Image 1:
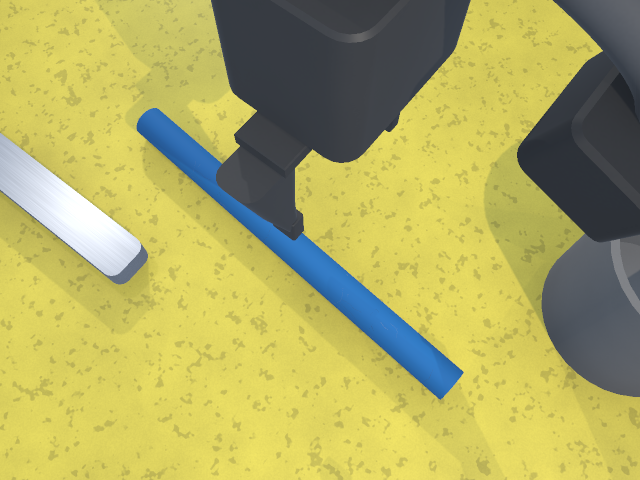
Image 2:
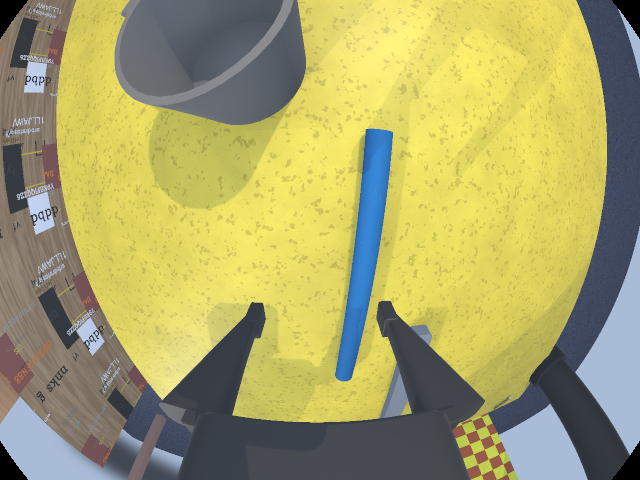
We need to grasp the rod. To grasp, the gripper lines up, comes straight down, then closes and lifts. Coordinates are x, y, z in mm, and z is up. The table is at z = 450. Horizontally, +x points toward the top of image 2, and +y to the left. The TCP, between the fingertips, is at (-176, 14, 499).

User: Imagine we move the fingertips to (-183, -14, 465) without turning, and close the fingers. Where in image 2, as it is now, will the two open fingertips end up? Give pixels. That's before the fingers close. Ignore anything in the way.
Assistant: (316, 290) and (404, 287)

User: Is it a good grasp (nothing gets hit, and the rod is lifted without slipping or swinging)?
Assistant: No
